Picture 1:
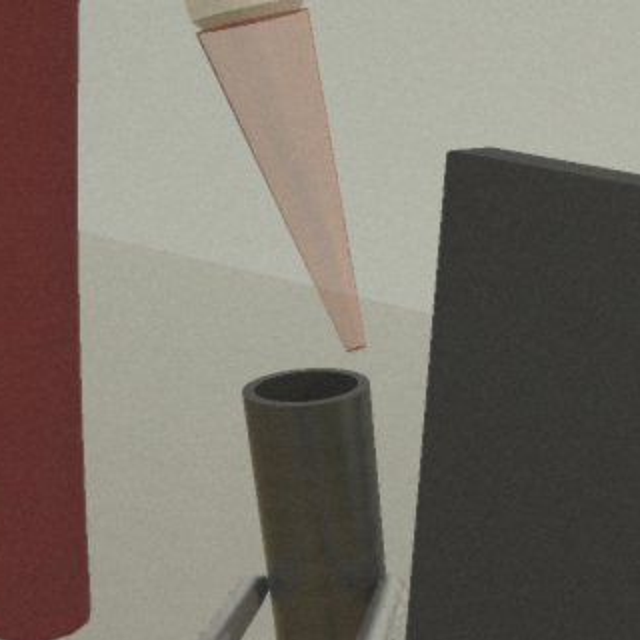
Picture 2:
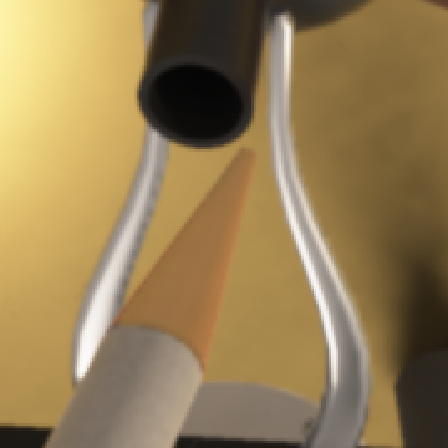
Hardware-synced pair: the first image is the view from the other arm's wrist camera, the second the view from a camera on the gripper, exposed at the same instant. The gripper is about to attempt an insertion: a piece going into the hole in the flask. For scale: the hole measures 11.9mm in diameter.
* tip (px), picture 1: (356, 349)
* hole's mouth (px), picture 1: (306, 385)
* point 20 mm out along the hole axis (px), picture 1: (287, 211)
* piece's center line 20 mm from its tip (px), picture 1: (299, 169)
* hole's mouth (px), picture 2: (196, 103)
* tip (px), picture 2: (248, 154)
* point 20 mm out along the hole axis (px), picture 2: (175, 208)
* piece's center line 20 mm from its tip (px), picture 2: (196, 264)
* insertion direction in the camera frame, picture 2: [-0.03, -0.74, 0.68]
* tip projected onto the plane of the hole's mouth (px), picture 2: (251, 128)
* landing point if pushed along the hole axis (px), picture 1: (360, 394)

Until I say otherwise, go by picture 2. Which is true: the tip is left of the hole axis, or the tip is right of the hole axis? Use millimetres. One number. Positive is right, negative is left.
7.4

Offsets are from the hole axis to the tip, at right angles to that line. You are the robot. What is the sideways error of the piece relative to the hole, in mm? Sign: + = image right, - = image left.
+7.4 mm

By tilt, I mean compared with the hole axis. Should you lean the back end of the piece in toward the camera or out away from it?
toward

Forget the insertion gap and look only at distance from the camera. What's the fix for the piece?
Move it toward the camera.

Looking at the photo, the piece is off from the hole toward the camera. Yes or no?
No

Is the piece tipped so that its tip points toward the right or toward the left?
Its tip points toward the right.

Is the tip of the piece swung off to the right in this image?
Yes.

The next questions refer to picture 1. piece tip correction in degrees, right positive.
-12
